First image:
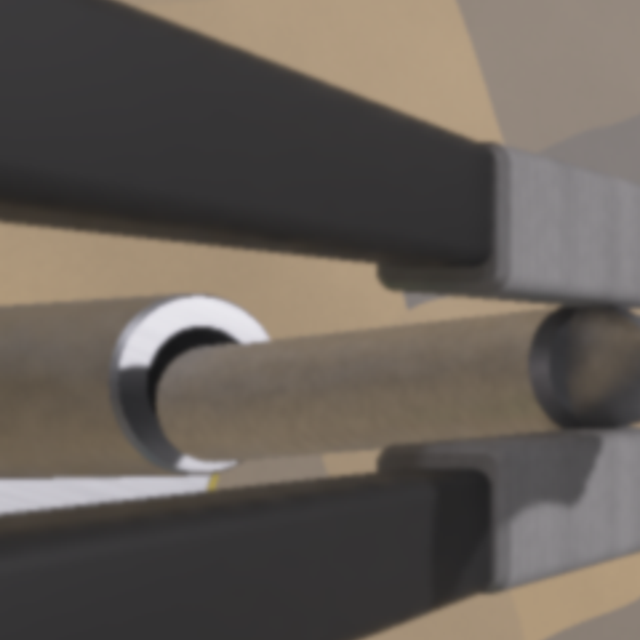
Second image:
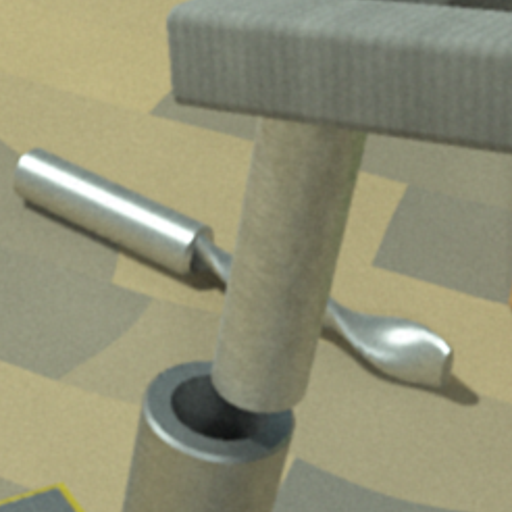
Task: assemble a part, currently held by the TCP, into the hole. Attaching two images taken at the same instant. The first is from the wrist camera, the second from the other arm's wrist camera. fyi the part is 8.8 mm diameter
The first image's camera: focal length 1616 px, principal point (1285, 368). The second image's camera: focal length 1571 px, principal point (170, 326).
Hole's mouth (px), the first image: (204, 384)
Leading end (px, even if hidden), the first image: (204, 405)
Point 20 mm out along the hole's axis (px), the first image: (405, 375)
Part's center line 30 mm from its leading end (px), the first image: (522, 374)
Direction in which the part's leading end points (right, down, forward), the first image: [-0.95, 0.08, 0.30]
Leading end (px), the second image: (257, 386)
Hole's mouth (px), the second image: (219, 407)
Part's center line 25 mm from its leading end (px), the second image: (306, 158)
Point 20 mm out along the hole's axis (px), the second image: (260, 229)
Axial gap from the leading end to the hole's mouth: 3.0 mm
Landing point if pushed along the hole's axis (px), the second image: (251, 411)
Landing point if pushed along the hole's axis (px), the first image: (174, 407)

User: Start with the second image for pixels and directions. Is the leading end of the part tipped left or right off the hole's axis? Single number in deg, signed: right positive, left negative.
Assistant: 1

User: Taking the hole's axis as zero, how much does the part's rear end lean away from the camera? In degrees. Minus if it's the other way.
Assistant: -2

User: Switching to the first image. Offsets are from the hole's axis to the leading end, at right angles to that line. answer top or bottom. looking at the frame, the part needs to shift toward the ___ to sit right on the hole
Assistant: top

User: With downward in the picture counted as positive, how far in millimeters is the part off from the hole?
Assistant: +1.7 mm
